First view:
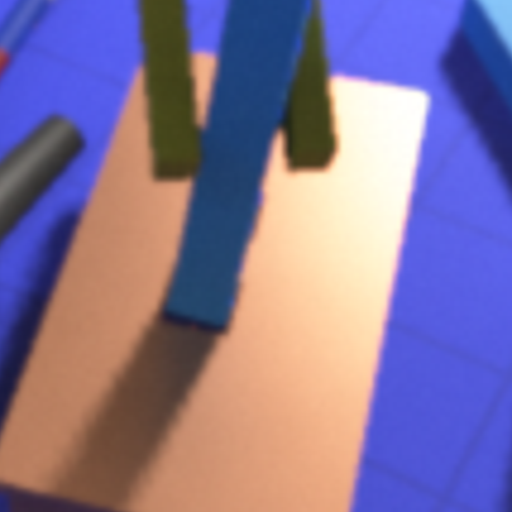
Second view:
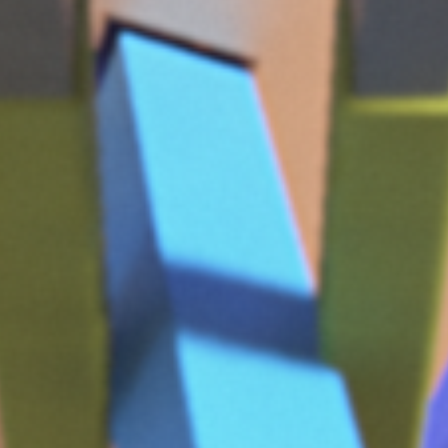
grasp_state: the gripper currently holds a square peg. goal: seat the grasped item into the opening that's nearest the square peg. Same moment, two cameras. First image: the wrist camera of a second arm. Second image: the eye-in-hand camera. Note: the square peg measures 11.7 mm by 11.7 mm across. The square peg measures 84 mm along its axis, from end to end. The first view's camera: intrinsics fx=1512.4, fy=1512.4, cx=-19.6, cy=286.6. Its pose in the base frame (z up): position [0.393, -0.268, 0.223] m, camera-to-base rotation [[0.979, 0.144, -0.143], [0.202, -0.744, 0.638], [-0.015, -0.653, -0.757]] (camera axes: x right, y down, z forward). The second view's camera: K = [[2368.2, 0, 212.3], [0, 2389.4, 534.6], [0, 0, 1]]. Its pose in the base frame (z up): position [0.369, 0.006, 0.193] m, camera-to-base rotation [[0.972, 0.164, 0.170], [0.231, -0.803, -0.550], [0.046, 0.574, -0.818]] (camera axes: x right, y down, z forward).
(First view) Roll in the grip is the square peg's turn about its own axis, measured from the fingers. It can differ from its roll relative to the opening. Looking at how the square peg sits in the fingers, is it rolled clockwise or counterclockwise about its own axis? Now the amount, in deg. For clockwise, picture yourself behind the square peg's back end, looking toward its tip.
Clockwise, 21 degrees
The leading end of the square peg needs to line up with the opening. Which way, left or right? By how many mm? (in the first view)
Left, 0.6 mm
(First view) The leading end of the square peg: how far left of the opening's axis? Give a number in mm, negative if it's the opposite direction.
-0.6
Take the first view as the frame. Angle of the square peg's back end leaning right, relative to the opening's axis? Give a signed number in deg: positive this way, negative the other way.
3
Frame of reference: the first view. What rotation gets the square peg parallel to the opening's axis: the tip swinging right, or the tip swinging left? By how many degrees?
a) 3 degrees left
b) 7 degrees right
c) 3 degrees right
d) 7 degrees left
c
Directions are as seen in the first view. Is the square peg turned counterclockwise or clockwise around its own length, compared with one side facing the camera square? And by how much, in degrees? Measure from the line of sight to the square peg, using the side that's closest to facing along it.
Clockwise, 4 degrees
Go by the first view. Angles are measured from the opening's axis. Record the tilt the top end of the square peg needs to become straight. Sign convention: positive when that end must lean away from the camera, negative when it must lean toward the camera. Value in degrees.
-2°
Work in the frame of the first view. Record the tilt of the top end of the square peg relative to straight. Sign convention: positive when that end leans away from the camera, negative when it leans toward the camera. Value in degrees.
2°
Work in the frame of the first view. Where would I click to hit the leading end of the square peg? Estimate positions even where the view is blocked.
[202, 298]
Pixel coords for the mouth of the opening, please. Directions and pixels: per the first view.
[199, 301]
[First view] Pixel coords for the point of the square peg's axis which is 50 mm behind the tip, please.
[248, 96]
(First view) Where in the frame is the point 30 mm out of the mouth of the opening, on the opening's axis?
[215, 189]
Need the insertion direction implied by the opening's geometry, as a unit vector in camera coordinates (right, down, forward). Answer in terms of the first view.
[0.01, 0.65, 0.76]
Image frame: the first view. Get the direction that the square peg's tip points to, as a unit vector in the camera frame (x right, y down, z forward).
[-0.04, 0.67, 0.74]
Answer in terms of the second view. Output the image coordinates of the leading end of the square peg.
[162, 114]
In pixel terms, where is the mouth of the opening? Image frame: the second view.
[155, 109]
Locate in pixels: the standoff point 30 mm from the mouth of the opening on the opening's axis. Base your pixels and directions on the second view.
[165, 279]
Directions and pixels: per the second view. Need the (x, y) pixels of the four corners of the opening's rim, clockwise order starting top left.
[106, 19], [250, 64], [201, 194], [61, 153]
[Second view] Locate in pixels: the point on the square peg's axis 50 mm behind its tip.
[224, 414]
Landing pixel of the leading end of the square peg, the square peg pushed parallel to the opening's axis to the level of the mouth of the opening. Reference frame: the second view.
[161, 109]
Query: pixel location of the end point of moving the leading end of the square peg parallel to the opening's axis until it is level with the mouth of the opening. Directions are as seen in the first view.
[202, 301]
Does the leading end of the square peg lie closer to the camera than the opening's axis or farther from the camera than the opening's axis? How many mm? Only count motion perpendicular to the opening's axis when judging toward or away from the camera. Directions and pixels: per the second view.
Farther, 0.1 mm
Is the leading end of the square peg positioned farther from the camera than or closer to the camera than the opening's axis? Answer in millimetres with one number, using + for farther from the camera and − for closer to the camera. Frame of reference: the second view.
0.1
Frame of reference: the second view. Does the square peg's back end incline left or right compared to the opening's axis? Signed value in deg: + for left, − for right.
-3
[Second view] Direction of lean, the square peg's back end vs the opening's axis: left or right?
Right
